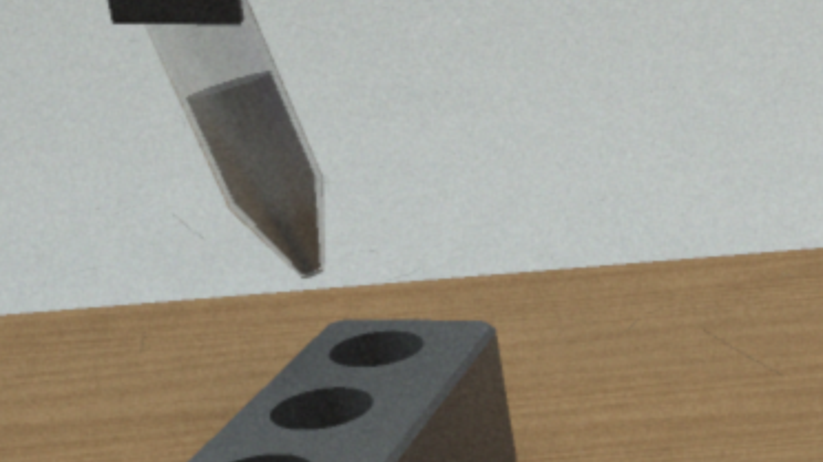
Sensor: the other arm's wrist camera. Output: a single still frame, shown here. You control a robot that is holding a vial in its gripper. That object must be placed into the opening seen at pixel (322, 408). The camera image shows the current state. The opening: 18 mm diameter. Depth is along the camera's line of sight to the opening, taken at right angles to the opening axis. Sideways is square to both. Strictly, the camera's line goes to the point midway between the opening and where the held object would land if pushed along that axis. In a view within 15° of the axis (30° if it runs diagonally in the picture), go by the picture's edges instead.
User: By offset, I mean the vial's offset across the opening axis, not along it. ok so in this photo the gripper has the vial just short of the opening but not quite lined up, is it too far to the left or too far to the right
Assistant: too far to the right

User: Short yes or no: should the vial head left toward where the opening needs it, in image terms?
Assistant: Yes

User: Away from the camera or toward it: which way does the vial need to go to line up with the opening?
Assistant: toward

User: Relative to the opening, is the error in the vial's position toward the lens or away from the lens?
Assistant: Away from the lens

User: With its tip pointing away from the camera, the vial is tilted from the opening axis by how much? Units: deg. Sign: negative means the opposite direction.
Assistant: -7

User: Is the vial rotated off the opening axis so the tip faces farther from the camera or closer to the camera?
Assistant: Closer

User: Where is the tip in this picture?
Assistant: (312,274)

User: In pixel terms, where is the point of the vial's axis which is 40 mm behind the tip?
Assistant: (216,58)

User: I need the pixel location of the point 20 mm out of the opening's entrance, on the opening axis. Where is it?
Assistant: (298,303)

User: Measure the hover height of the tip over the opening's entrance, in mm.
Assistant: 18 mm

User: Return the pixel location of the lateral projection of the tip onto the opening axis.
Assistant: (300,312)

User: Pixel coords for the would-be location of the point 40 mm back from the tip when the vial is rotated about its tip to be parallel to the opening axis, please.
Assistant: (263,52)

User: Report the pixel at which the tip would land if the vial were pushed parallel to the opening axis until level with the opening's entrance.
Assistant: (332,365)
